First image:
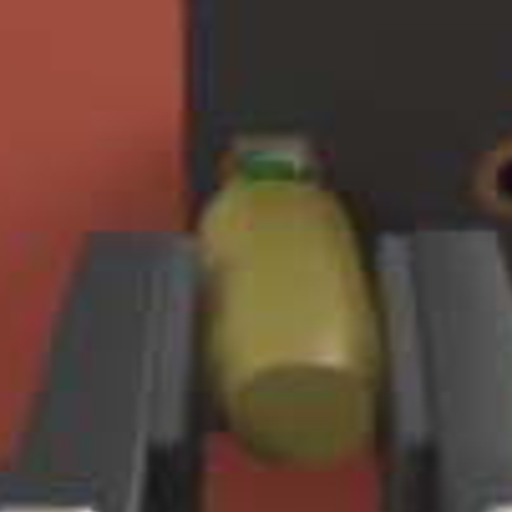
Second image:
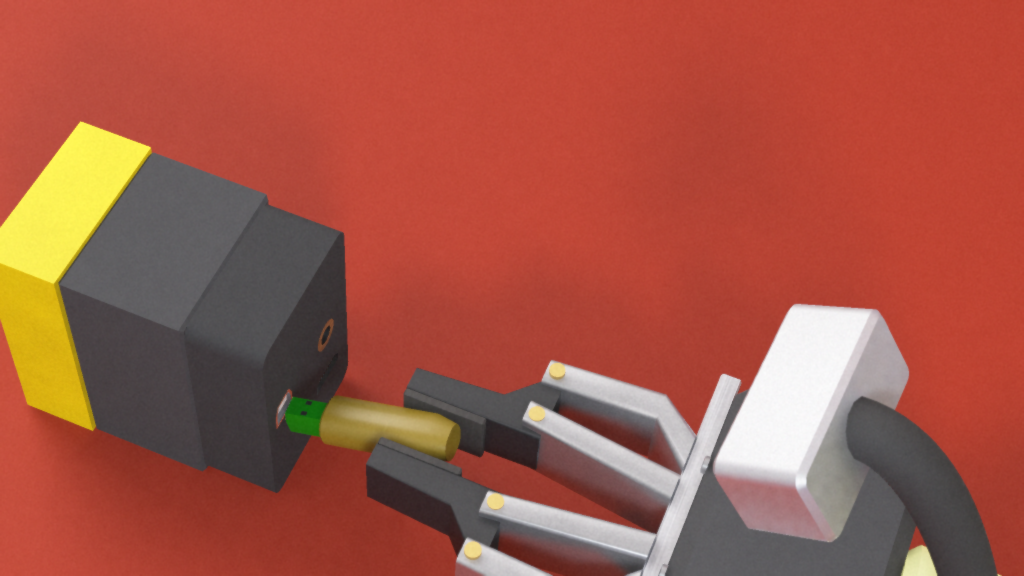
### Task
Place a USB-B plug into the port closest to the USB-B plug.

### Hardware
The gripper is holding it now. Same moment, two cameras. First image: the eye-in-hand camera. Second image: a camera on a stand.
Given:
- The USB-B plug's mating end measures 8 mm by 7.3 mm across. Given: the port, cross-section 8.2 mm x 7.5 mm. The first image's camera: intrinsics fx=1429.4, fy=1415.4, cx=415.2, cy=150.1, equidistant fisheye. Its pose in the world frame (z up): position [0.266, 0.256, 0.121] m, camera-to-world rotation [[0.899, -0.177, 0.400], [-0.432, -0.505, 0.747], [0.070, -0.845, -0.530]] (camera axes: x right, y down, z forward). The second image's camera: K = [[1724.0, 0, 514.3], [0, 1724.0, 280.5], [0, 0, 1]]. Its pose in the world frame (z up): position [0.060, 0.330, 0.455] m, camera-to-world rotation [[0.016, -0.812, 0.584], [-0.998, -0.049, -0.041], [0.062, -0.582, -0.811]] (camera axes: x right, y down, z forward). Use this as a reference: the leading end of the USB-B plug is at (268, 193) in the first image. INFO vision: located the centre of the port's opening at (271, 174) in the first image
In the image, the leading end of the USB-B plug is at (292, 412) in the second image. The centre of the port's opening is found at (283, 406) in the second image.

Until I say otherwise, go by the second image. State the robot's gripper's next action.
Tilt the USB-B plug's back end 10° down in the image and 12° away from the camera, pivoting on its leading end. Move the USB-B plug 1 mm up in the image. Then push it straight in.

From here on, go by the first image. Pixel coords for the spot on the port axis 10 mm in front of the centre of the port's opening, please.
(270, 229)

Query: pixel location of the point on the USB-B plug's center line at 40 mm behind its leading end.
(292, 360)

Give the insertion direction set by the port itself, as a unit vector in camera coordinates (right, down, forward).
[-0.07, -0.53, 0.84]

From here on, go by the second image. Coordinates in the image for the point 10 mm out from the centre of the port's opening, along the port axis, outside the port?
(316, 419)

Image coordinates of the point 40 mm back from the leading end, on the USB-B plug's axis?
(421, 436)

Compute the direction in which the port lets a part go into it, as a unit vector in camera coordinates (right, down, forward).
[-0.92, -0.34, 0.17]

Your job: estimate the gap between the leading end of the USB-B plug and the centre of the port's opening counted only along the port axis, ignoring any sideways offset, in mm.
3 mm

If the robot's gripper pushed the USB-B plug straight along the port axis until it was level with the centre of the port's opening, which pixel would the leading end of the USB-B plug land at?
(283, 408)

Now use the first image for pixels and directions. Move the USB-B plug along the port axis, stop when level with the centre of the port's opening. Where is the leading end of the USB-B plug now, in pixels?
(268, 179)

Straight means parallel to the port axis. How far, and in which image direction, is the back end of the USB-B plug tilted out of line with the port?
3° to the right

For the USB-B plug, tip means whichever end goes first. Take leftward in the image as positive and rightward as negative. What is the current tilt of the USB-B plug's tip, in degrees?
3°
